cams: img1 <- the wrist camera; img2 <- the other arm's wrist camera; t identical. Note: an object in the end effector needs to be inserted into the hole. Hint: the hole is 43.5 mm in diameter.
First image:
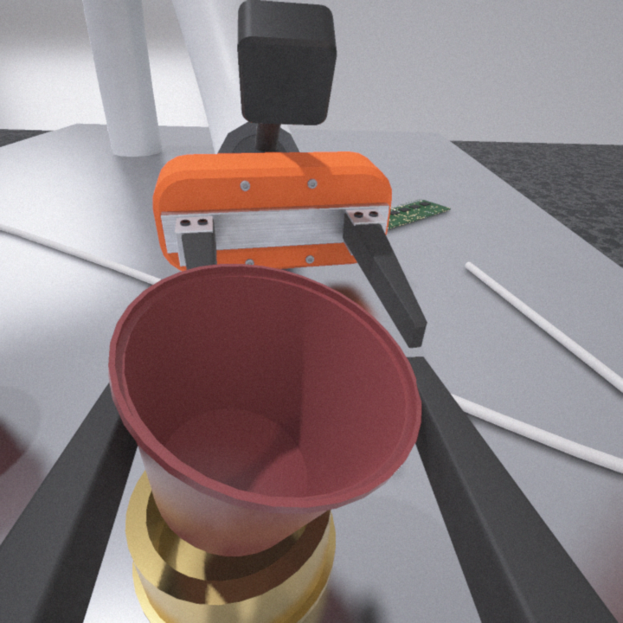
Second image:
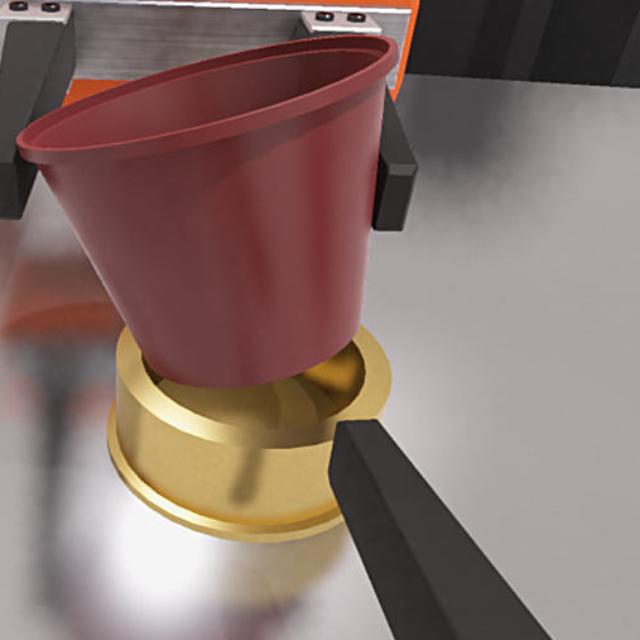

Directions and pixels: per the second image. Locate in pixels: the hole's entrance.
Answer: (252, 354)
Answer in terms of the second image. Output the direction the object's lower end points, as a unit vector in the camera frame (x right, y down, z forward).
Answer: [0.24, 0.86, 0.45]
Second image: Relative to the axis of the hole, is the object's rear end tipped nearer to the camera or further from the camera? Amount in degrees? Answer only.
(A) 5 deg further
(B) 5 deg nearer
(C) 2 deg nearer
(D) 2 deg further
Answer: A
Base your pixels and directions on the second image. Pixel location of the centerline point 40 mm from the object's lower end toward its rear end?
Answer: (204, 115)
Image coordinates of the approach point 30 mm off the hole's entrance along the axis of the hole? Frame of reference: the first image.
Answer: (221, 412)
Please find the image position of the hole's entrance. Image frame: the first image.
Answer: (232, 494)
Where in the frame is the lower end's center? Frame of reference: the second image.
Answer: (250, 328)
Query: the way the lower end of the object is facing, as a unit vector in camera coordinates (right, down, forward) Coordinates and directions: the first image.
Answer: [-0.31, 0.74, 0.59]
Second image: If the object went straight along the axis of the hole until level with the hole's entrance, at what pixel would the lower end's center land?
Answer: (246, 358)
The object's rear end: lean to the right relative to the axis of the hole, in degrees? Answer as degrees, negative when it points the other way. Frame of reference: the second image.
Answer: -17
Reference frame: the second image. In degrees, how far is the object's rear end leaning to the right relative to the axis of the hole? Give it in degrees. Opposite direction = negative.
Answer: -17
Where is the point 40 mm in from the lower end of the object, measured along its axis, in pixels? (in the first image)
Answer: (273, 370)
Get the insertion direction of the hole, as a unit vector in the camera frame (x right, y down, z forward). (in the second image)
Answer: [-0.03, 0.81, 0.58]
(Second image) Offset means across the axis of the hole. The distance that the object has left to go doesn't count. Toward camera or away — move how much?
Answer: 2 mm away from the camera.
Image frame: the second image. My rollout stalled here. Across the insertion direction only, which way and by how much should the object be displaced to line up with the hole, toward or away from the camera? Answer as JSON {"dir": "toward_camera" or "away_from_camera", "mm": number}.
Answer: {"dir": "away_from_camera", "mm": 2}
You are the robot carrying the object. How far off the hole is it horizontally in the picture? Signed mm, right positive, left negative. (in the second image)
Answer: -1 mm
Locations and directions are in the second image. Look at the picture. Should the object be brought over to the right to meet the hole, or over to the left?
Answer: right
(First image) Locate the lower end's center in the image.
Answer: (235, 472)
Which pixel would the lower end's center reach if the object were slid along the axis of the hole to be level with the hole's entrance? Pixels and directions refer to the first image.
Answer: (237, 489)
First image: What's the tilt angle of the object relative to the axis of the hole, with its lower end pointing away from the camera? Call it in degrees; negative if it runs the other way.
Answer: +11
